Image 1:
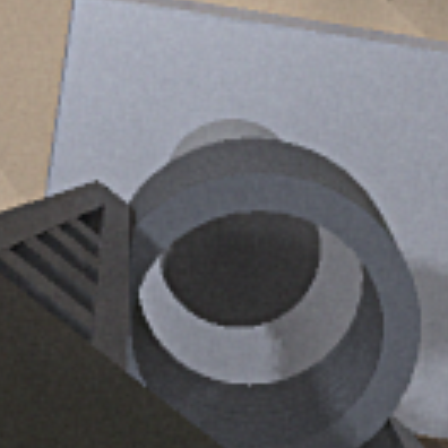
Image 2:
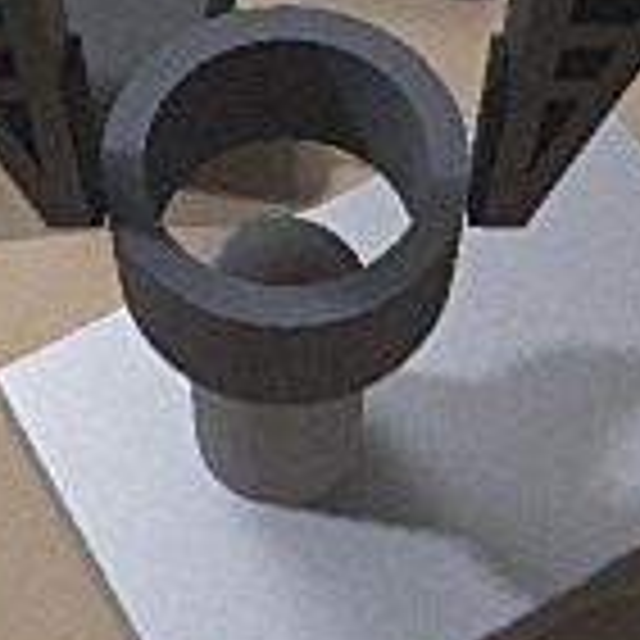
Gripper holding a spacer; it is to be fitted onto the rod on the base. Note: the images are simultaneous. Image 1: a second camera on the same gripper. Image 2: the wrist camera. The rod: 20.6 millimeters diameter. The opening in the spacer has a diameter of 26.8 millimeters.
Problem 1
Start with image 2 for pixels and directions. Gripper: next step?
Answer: It's lined up and straight, so guide it straight on.
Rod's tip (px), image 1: [239, 251]
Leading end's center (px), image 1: [249, 279]
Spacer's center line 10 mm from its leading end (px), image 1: [253, 306]
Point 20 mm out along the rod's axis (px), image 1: [245, 299]
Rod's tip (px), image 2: [276, 299]
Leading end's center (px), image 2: [285, 251]
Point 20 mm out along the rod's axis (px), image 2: [275, 209]
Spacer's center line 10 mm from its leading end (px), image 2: [286, 204]
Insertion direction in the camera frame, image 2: [0.00, 0.48, 0.88]
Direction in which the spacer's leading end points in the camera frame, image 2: [0.00, 0.48, 0.88]
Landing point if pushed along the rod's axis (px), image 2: [285, 297]
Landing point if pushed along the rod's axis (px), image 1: [246, 254]
